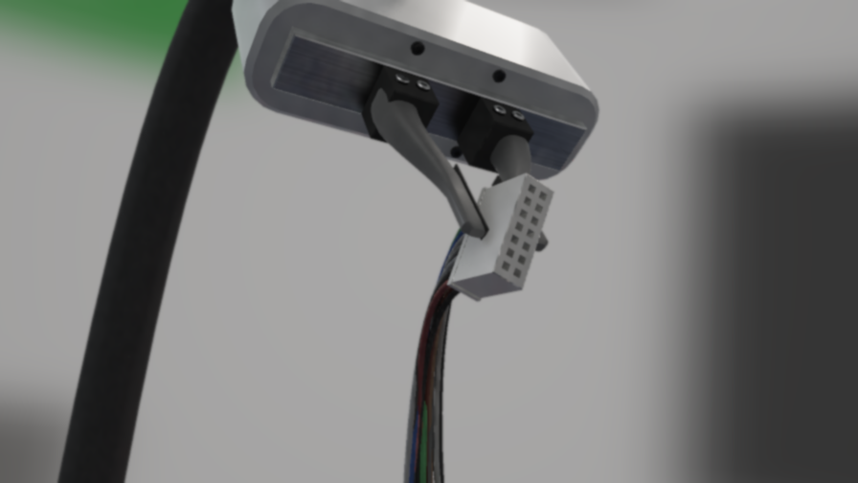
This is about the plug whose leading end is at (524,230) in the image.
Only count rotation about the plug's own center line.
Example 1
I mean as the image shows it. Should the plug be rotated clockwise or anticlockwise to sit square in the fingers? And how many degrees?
Anticlockwise, 17°
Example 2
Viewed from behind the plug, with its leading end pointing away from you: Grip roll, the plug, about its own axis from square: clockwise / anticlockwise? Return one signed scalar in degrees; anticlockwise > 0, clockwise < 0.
+17
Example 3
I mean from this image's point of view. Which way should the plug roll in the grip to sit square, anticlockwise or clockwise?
Anticlockwise
